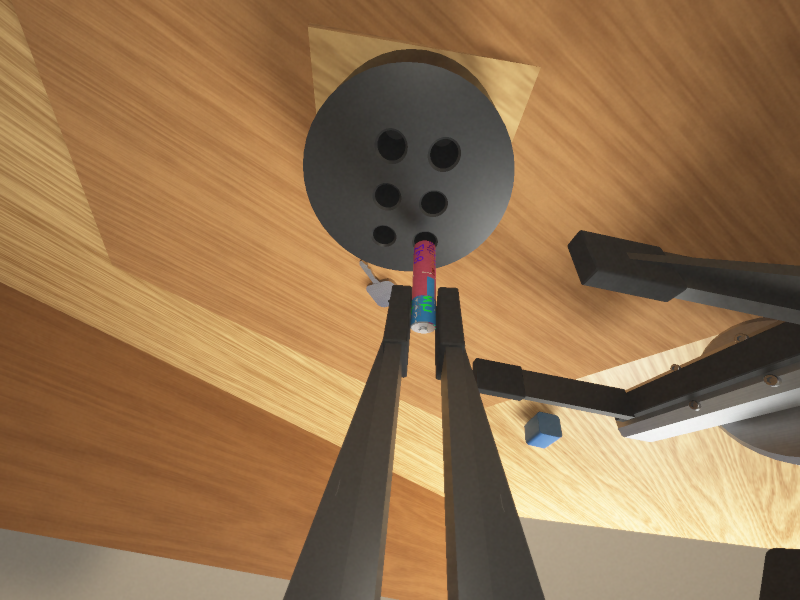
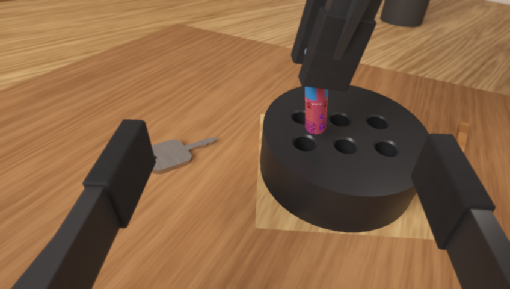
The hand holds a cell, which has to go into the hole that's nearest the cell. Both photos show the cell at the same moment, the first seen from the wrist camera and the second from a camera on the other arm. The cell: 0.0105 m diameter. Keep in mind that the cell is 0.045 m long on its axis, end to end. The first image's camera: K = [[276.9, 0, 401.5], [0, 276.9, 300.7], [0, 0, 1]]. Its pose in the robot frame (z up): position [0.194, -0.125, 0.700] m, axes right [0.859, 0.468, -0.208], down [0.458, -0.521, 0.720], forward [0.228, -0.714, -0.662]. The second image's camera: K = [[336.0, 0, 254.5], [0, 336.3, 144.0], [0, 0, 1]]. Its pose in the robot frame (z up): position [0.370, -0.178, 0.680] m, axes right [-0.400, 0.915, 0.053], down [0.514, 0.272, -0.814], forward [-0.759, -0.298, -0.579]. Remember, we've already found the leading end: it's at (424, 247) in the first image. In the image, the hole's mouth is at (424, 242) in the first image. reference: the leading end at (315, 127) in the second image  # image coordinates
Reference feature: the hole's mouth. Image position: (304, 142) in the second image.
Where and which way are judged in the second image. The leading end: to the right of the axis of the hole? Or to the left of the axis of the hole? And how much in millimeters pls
3.9 mm right
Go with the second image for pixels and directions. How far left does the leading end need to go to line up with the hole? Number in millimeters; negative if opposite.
3.9
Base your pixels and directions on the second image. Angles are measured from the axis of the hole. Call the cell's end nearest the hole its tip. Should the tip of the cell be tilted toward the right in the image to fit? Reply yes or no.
no
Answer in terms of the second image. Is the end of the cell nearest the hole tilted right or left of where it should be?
right
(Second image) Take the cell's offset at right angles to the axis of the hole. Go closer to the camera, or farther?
Closer.
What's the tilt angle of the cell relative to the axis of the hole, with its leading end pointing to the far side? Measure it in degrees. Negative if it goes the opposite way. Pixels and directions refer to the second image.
4
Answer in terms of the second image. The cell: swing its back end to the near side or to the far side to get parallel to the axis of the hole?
far side
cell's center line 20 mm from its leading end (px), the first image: (424, 280)
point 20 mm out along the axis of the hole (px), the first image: (424, 267)
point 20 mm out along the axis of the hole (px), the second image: (310, 112)
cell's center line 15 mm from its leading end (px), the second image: (316, 104)
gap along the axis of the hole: 10.1 mm
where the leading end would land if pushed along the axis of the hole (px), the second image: (312, 142)
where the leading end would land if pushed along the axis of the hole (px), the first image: (425, 235)
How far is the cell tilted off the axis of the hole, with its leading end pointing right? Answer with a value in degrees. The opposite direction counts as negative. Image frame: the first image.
0
